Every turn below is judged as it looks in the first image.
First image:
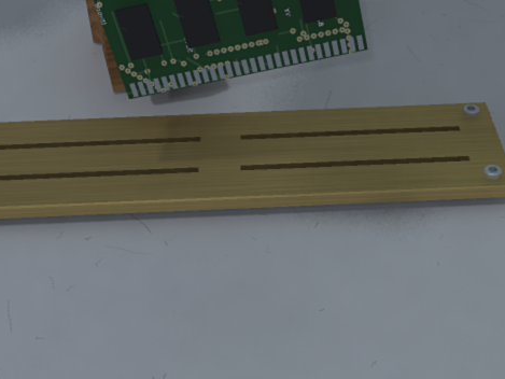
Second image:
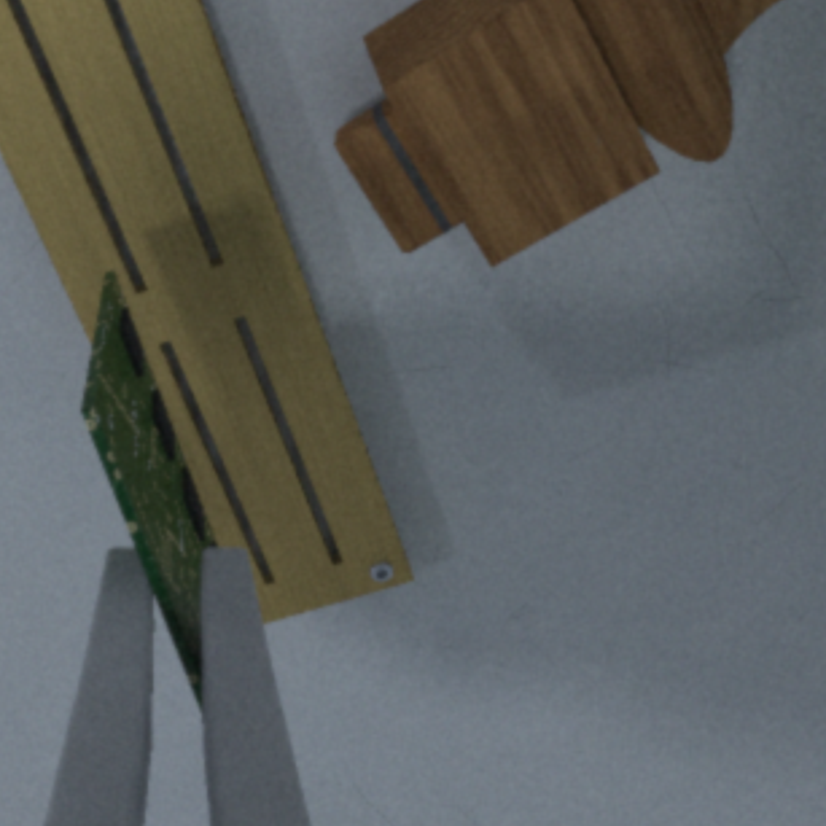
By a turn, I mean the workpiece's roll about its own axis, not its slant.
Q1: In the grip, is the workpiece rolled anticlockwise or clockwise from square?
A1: Anticlockwise
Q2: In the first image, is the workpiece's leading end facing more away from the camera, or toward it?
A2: Away
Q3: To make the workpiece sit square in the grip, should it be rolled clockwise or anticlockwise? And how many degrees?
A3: Clockwise, 19°
